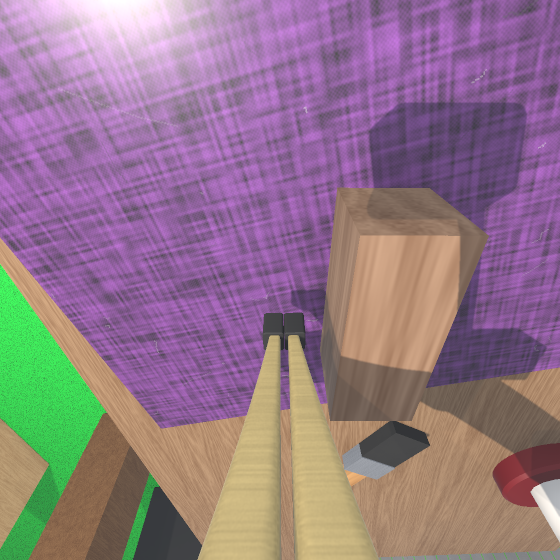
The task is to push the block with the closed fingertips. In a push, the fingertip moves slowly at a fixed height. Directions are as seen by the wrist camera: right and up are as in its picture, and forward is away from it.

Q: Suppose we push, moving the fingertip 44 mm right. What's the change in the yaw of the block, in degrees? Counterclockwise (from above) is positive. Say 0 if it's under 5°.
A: 0

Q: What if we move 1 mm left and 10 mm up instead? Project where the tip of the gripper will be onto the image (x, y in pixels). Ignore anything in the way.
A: [280, 302]

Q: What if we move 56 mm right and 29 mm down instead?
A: [392, 377]

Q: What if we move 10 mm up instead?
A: [283, 301]

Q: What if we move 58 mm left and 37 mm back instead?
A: [138, 333]
